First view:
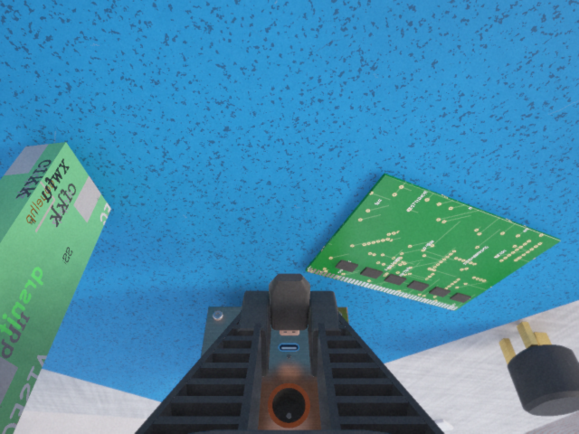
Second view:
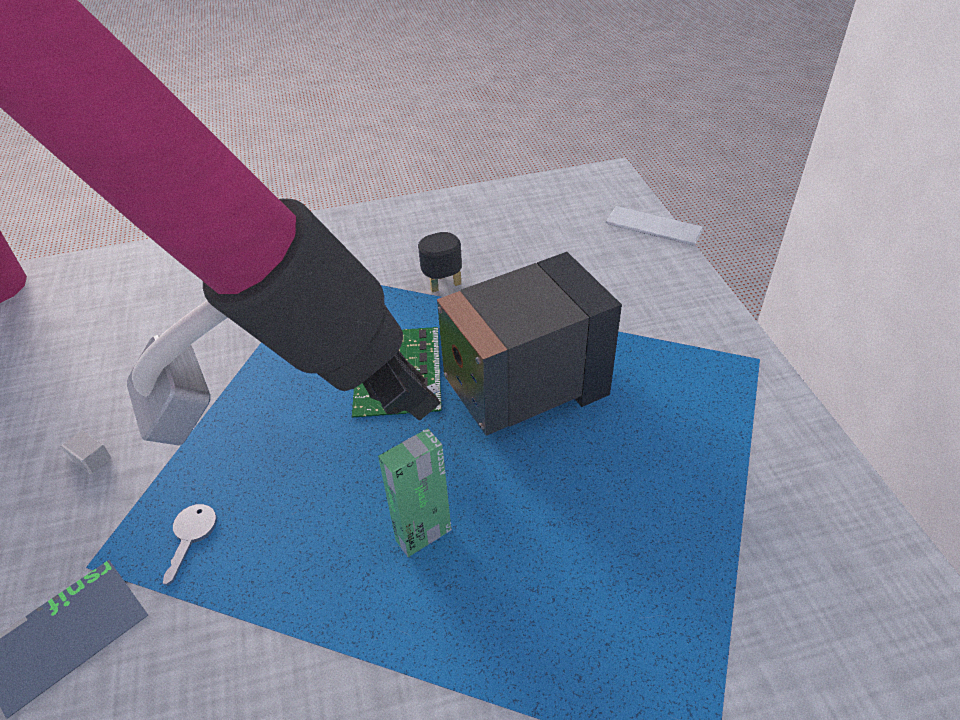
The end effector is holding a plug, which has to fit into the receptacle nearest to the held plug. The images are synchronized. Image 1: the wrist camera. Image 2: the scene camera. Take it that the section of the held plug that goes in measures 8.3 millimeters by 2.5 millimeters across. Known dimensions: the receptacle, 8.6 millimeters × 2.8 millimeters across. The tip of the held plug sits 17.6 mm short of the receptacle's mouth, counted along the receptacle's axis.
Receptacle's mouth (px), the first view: [288, 347]
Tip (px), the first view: [289, 333]
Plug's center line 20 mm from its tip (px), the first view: [289, 308]
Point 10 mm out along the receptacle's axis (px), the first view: [289, 337]
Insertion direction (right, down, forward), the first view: [-0.01, 0.68, 0.73]
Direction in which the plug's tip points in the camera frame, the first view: [0.00, 0.68, 0.73]
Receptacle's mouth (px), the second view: [459, 380]
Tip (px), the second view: [437, 387]
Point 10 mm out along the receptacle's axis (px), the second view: [446, 385]
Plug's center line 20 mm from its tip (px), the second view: [411, 397]
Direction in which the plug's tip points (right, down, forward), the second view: [0.88, -0.35, 0.32]
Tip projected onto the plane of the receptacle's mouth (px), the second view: [459, 378]
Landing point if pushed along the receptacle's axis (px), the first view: [289, 350]
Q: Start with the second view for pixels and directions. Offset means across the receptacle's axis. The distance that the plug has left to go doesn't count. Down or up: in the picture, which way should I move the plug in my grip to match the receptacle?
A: down
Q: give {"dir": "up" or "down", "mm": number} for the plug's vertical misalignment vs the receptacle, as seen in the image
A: {"dir": "up", "mm": 1.2}
